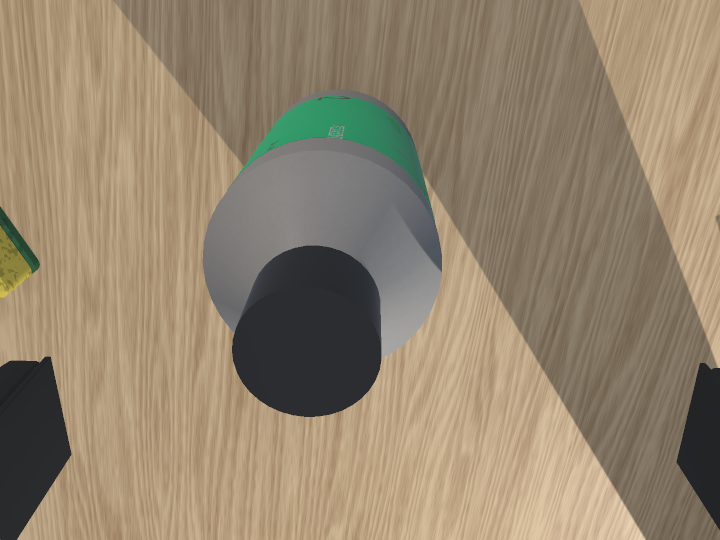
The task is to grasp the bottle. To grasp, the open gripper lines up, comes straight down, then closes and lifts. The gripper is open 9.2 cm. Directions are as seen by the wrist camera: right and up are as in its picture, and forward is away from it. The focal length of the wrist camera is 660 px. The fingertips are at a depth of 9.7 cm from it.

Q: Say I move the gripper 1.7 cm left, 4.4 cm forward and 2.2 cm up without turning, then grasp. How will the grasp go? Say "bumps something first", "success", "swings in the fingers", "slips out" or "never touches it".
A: success

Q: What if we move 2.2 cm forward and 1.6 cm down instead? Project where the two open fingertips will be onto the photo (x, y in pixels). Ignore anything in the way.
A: [117, 468] and [625, 475]

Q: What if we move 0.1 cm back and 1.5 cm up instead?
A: [59, 308] and [690, 313]

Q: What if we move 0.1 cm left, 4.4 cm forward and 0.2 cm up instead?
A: [148, 353] and [579, 357]
